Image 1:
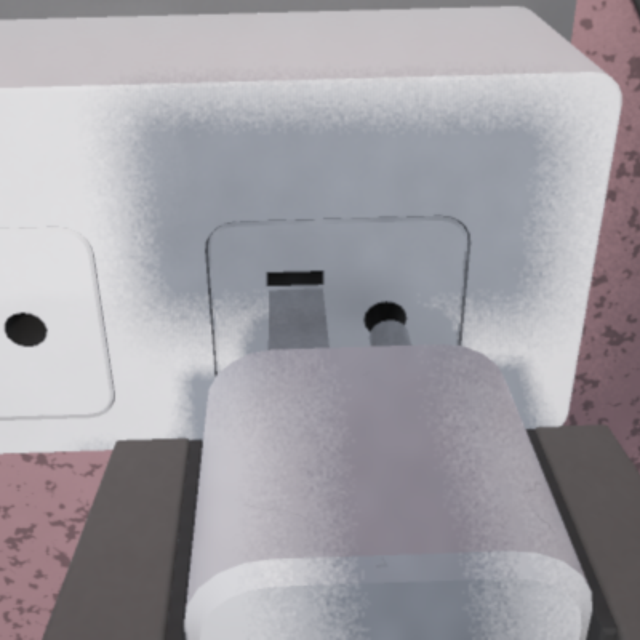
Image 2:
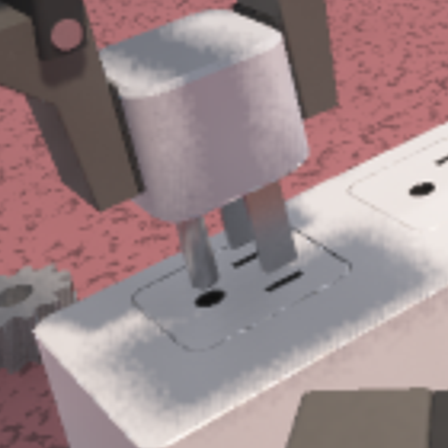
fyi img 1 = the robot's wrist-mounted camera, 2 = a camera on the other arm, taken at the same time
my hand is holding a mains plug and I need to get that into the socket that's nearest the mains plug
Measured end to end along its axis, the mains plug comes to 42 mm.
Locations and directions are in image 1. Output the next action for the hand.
It's lined up and straight, so slide it straight in.

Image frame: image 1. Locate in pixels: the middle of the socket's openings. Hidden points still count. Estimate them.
(337, 320)

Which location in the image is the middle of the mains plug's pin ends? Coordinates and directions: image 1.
(339, 335)

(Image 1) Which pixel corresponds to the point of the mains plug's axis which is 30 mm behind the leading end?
(368, 558)

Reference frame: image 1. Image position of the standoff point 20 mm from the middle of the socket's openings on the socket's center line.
(353, 443)

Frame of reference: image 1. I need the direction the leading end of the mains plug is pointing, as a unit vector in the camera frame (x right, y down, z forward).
[-0.02, -0.42, 0.91]

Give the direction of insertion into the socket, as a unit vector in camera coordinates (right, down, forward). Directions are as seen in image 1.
[-0.02, -0.43, 0.90]

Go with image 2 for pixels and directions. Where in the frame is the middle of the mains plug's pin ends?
(237, 267)

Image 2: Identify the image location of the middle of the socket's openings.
(240, 282)

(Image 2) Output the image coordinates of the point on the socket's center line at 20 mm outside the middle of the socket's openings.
(214, 179)

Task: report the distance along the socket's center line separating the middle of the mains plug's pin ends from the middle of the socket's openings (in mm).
3.0 mm

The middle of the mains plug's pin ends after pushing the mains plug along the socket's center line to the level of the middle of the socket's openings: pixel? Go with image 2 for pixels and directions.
(241, 282)

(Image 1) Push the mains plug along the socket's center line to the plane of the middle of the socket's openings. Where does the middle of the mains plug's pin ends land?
(337, 320)
